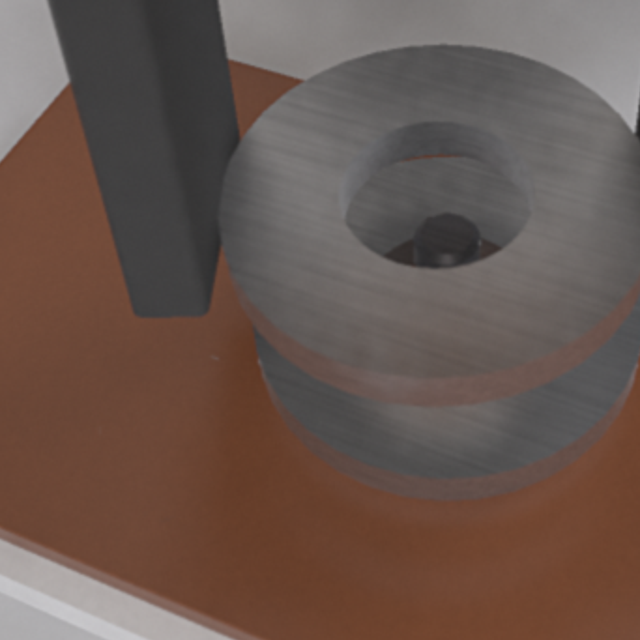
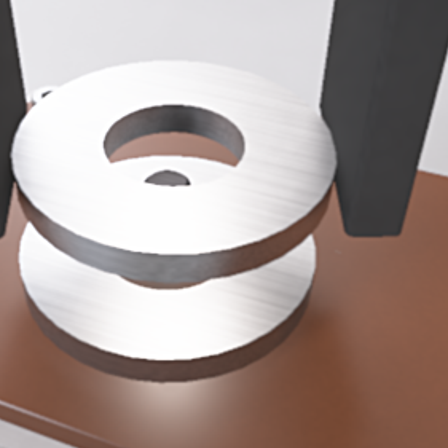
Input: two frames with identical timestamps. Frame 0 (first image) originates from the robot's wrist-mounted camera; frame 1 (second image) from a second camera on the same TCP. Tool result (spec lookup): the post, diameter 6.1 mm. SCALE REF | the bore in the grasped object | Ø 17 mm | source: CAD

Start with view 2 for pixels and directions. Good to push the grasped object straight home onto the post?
Yes. It's lined up and straight, so guide it straight on.
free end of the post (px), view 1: (447, 233)
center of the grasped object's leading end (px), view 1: (438, 224)
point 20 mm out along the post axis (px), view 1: (445, 72)
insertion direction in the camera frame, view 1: [0.03, 0.65, 0.76]
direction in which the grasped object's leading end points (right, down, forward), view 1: [0.04, 0.65, 0.76]
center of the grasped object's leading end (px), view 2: (173, 172)
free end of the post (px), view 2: (166, 181)
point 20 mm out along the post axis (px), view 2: (166, 36)
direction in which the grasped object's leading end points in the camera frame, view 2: [0.00, 0.80, 0.60]
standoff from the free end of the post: 1 mm
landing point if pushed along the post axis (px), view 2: (173, 181)
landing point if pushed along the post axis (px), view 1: (438, 233)
